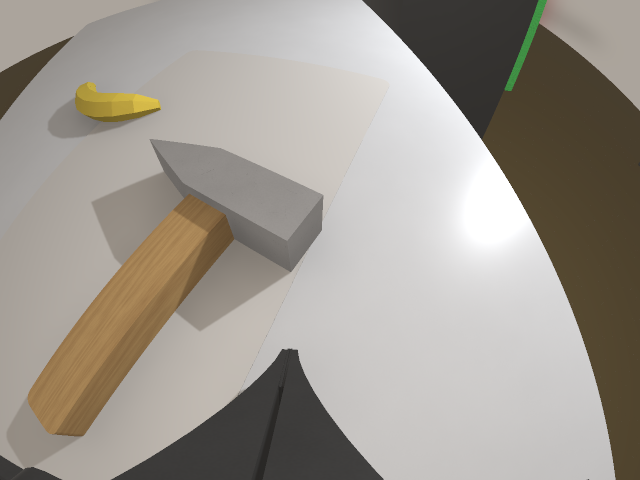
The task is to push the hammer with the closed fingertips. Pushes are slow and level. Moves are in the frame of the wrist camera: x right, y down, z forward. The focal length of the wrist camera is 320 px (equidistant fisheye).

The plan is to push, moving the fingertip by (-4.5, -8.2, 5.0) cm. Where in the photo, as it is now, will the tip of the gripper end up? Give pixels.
(223, 193)

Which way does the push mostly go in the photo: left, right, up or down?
up

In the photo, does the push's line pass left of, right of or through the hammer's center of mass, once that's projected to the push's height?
Through it

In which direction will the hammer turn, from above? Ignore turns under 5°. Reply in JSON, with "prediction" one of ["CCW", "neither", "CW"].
{"prediction": "neither"}

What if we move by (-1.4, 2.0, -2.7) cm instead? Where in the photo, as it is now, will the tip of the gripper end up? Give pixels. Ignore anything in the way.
(250, 428)
